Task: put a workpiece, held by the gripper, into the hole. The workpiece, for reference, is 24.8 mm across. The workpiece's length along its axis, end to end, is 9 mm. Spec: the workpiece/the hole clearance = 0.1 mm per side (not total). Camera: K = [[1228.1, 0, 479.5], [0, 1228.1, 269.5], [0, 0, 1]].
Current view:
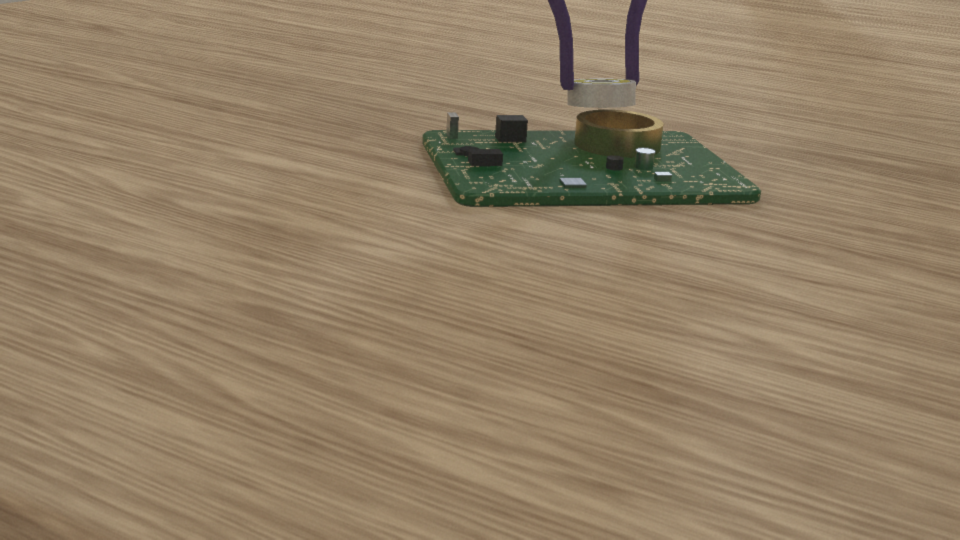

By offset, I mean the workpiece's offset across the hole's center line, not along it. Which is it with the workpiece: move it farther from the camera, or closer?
Move it closer to the camera, 10 mm.
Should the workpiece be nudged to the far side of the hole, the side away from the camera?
No
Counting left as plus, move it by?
-7 mm
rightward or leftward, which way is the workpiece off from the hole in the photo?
leftward
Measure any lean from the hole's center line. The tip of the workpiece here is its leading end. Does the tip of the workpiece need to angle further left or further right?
Further left
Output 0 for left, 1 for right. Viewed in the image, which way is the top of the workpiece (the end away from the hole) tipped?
0
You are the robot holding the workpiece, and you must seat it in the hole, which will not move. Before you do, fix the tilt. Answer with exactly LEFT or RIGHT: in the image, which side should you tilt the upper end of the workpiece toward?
RIGHT
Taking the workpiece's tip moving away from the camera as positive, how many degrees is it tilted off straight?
-7.6°
